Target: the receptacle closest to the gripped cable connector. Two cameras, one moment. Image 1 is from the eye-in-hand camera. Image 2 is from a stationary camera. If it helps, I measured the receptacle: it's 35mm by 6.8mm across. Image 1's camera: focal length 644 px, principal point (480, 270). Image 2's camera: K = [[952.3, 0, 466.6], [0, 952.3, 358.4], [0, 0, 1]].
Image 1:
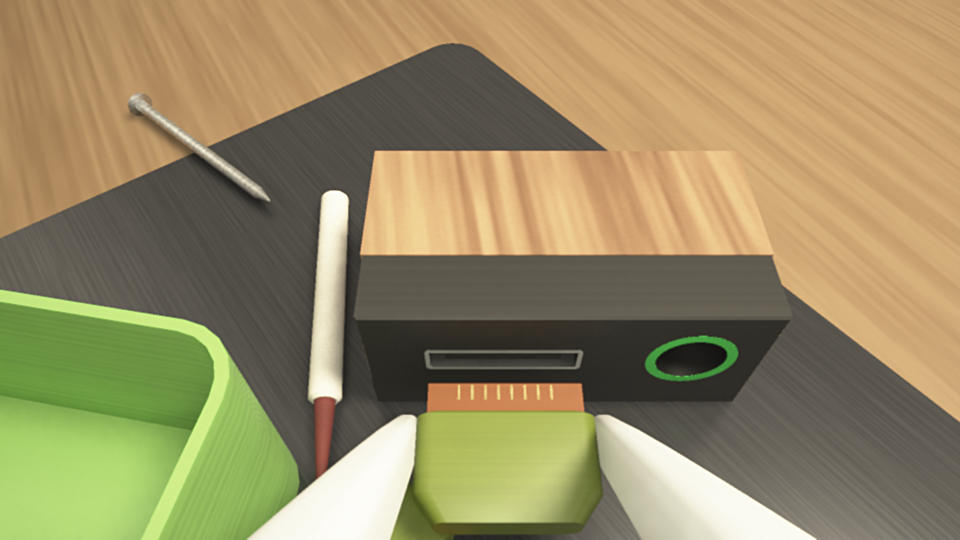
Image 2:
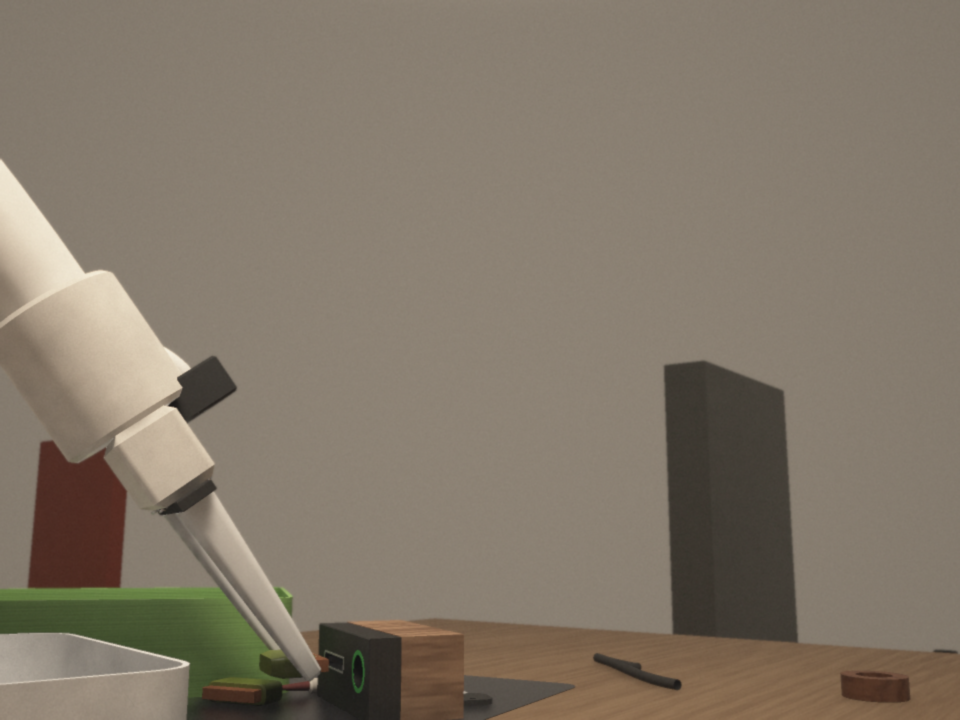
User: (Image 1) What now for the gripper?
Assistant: It's lined up and straight, so guide it straight in.
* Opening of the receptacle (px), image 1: (503, 359)
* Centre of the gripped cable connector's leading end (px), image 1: (504, 389)
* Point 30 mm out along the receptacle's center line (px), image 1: (506, 486)
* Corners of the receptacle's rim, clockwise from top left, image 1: (428, 352), (578, 352), (575, 366), (430, 366)
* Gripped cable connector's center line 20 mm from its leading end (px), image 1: (506, 475)
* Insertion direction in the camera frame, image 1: [0.00, -0.80, 0.60]
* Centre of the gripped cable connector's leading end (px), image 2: (320, 661)
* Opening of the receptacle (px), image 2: (333, 661)
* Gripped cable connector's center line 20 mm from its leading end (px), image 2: (284, 663)
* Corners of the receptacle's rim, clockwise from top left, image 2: (325, 651), (343, 658), (342, 671), (324, 663)
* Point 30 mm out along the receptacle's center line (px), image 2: (280, 663)
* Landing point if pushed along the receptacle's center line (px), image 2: (333, 661)
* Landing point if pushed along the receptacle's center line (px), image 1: (503, 359)
